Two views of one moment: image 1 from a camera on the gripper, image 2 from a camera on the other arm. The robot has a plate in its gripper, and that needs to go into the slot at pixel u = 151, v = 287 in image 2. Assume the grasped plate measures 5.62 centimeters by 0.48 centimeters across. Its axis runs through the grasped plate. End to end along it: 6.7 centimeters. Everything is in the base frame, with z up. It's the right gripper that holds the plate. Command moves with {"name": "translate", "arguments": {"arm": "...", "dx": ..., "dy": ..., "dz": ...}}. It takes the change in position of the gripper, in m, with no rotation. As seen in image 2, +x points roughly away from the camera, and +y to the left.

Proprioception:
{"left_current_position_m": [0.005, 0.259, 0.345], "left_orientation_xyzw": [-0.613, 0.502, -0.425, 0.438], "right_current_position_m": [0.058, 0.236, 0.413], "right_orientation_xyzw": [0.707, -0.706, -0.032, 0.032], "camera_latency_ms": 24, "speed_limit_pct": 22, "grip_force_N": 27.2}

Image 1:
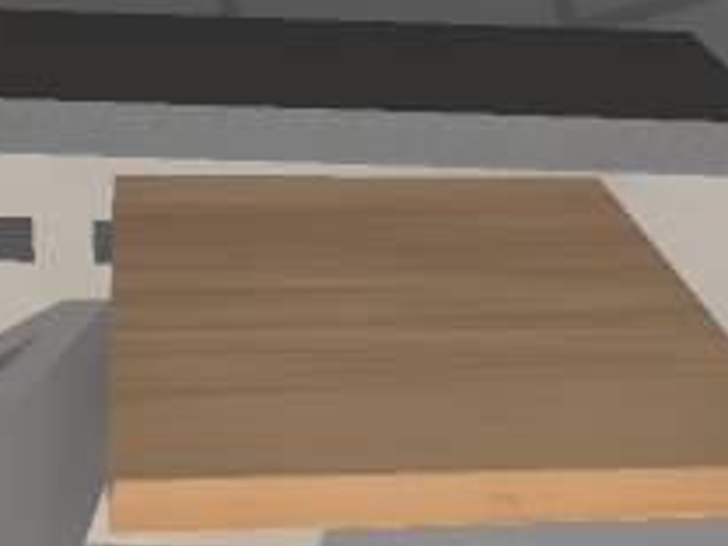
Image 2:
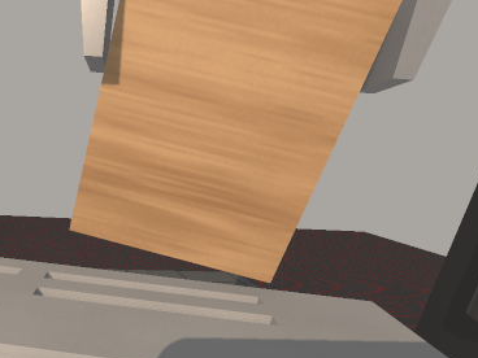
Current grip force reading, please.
27.2 N
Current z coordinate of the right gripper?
0.413 m
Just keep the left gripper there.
{"name": "translate", "arguments": {"arm": "left", "dx": 0.000, "dy": 0.000, "dz": 0.000}}
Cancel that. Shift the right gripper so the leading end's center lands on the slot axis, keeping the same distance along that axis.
{"name": "translate", "arguments": {"arm": "right", "dx": -0.009, "dy": 0.004, "dz": 0.000}}
